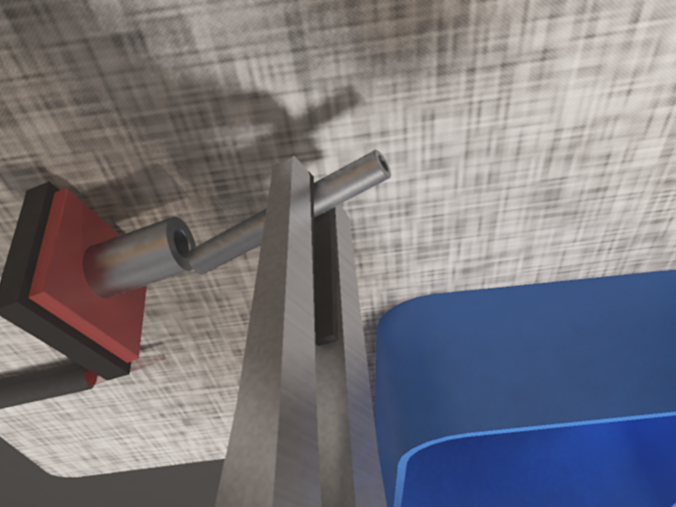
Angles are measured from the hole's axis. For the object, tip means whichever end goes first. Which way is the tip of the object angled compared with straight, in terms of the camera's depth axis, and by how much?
Away from the camera, 8°
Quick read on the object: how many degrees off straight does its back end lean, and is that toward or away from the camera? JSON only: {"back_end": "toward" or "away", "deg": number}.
{"back_end": "toward", "deg": 8}
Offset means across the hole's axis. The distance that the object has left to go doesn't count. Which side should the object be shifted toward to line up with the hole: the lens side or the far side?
the far side
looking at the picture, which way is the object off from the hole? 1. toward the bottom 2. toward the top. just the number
1
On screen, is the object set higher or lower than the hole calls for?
lower
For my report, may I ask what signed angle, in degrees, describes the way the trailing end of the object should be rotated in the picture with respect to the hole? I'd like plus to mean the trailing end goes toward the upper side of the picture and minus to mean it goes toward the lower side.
-8°
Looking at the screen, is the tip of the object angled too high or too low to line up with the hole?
Too low
